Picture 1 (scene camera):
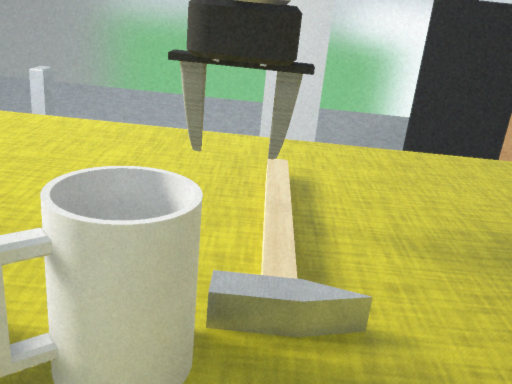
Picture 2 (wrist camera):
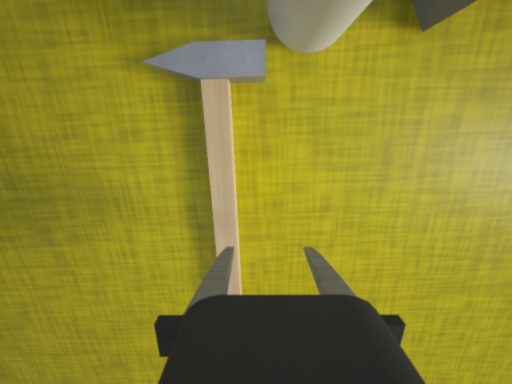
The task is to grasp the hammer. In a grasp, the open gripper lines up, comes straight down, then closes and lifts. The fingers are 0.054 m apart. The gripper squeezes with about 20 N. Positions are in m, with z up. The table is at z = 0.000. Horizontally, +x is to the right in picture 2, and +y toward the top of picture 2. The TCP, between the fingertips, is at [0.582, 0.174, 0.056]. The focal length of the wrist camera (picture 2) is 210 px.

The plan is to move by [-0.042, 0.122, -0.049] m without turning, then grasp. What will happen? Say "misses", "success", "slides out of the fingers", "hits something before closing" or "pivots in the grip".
success

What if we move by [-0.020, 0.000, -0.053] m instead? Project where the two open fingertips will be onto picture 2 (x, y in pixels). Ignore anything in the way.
[220, 220] and [272, 220]

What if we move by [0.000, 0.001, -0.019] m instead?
[236, 235] and [298, 235]
